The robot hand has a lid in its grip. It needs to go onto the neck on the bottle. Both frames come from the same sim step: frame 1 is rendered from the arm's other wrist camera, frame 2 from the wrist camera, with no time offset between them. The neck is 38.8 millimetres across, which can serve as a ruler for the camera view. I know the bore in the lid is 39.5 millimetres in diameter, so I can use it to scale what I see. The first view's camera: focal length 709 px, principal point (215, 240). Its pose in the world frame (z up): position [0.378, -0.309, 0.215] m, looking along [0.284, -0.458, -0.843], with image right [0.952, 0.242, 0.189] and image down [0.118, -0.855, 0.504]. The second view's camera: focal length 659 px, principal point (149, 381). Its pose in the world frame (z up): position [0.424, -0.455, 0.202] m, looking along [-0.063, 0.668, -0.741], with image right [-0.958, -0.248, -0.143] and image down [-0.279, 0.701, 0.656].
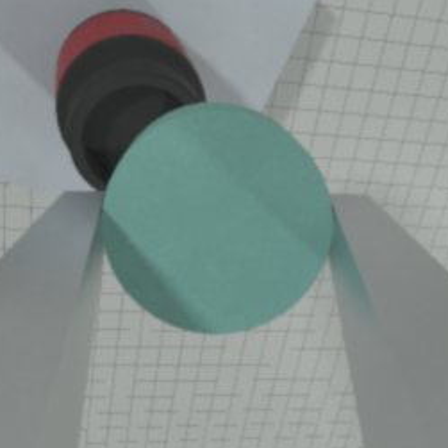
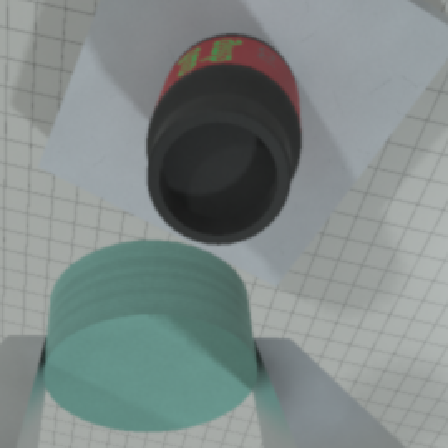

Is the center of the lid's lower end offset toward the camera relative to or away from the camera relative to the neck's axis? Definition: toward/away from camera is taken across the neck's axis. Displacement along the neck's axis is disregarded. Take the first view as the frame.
toward
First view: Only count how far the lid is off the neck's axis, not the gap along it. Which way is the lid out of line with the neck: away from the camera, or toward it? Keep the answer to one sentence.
It is out of line toward the camera.
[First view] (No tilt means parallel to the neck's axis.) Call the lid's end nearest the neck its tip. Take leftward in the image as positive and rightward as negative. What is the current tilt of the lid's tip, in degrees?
-5°
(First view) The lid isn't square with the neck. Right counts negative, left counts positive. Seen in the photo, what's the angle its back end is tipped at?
5°
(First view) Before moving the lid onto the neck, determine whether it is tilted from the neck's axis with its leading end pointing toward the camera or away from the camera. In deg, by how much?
17° away
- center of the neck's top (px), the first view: (140, 141)
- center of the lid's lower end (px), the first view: (215, 205)
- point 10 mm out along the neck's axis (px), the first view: (143, 156)
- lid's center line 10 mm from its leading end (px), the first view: (216, 216)
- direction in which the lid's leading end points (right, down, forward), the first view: [-0.03, -0.27, 0.96]
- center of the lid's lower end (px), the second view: (149, 310)
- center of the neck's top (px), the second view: (217, 182)
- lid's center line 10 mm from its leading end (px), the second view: (149, 347)
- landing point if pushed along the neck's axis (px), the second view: (176, 201)
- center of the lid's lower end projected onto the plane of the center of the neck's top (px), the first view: (179, 116)
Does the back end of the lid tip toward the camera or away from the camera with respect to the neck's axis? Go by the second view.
away
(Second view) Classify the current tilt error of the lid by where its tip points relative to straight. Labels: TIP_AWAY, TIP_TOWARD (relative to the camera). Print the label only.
TIP_TOWARD
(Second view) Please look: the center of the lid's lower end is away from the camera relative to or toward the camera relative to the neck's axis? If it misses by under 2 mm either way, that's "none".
away
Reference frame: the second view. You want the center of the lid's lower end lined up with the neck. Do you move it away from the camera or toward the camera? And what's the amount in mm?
7.8 mm toward
